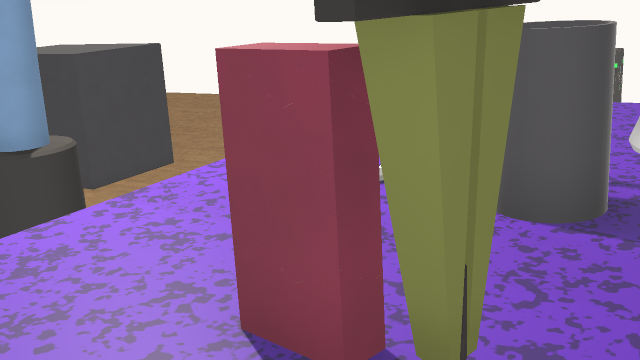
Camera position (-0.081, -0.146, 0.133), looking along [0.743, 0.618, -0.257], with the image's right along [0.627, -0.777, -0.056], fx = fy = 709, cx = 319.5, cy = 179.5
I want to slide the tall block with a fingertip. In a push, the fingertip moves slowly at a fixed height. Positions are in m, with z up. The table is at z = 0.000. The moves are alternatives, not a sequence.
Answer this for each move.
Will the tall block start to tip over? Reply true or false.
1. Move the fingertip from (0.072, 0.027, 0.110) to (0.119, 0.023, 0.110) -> true
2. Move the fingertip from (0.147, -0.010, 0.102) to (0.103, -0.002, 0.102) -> true
